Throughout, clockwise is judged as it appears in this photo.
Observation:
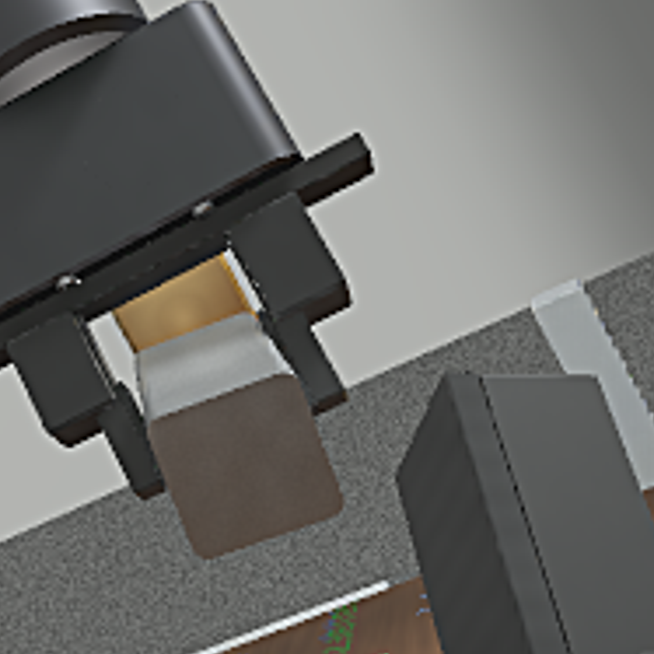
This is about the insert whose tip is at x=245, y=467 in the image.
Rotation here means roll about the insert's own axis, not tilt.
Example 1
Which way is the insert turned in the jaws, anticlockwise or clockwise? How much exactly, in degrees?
clockwise, 7°

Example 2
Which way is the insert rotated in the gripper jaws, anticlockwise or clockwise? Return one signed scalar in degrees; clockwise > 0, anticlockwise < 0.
+7
